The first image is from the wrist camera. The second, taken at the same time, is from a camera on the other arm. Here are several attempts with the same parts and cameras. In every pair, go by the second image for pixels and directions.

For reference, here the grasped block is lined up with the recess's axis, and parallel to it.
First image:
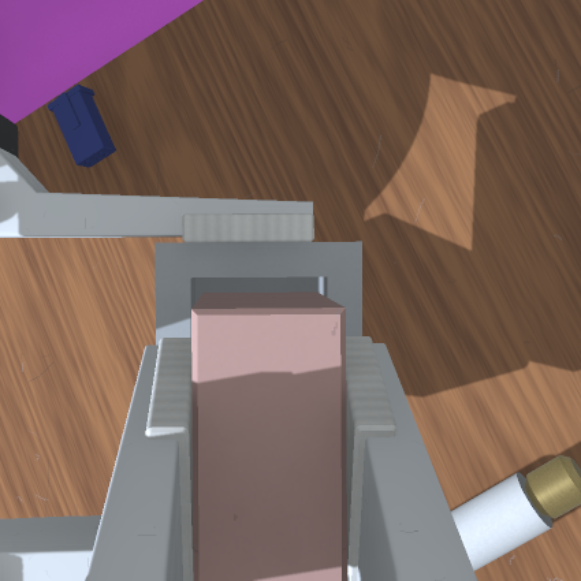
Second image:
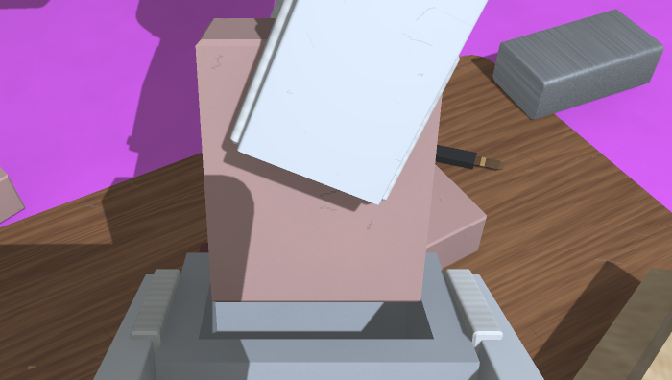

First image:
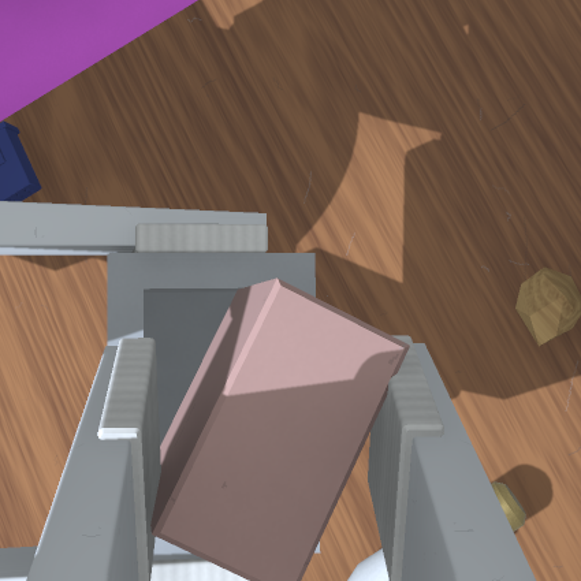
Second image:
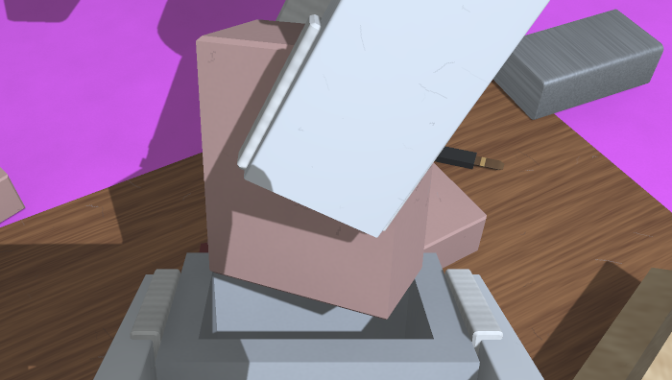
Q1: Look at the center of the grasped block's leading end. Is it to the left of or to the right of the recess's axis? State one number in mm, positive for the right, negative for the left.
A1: +0.3
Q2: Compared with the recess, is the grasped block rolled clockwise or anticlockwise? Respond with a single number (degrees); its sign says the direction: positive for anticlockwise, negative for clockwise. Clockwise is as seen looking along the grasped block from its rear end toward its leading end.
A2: -27
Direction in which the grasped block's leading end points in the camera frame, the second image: [0.00, 0.89, 0.45]
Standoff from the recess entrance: 3.6 mm

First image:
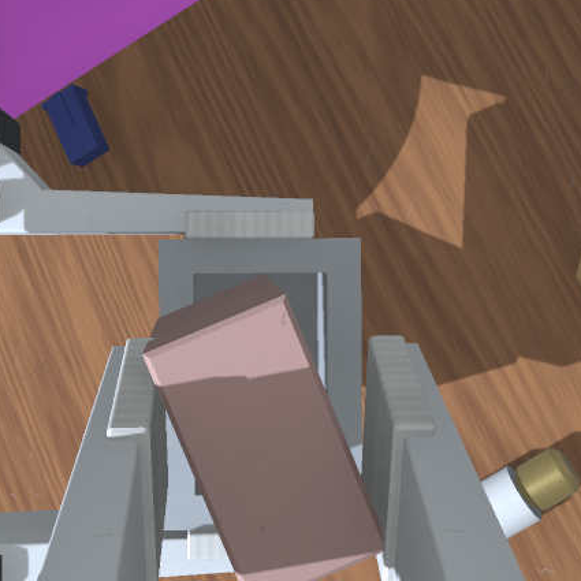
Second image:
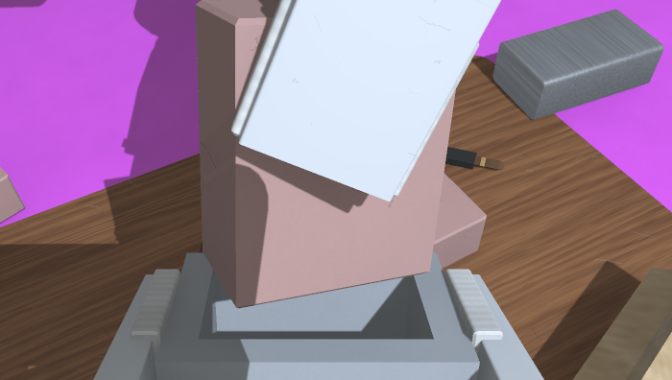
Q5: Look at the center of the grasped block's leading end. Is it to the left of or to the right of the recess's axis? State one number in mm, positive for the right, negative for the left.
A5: -0.1
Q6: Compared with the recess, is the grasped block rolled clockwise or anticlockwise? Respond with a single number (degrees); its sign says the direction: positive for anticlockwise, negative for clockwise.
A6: +22
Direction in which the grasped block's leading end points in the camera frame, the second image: [-0.03, 0.90, 0.44]
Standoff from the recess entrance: 9.5 mm

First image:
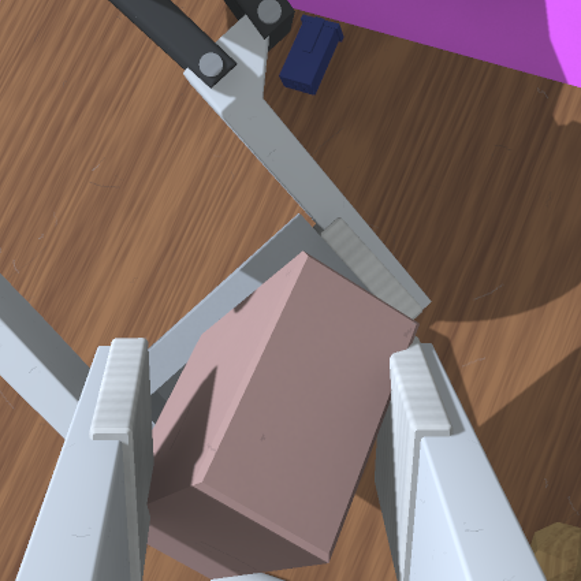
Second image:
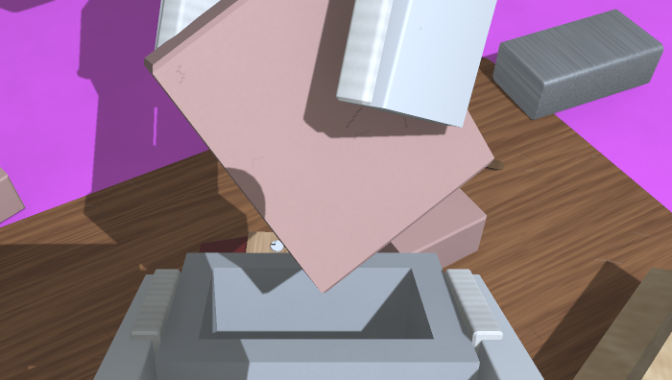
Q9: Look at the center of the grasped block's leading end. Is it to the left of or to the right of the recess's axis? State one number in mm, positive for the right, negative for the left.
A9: +13.3
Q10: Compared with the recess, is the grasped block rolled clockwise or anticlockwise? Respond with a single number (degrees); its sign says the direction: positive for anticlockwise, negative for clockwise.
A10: +18
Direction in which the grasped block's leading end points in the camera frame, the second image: [0.55, 0.73, 0.39]
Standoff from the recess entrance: 19.4 mm

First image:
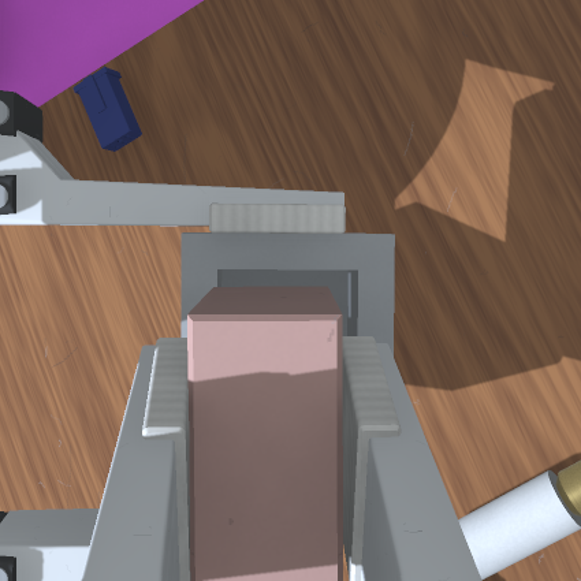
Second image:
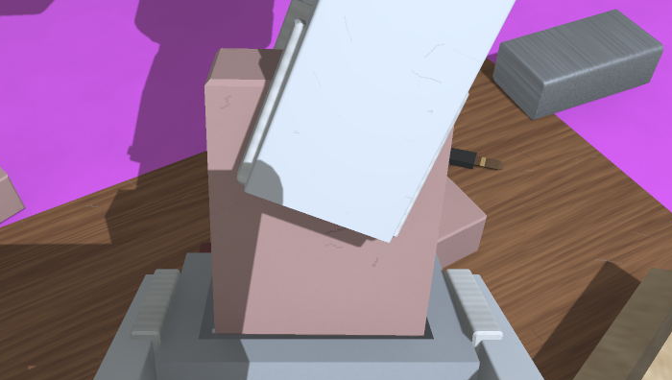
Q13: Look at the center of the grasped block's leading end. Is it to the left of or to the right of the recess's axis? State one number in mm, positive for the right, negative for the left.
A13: +0.6
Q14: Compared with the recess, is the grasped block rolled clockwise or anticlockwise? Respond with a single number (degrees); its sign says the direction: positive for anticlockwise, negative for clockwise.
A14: +1
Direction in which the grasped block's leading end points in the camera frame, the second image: [-0.02, 0.88, 0.48]
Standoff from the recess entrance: 0.8 mm
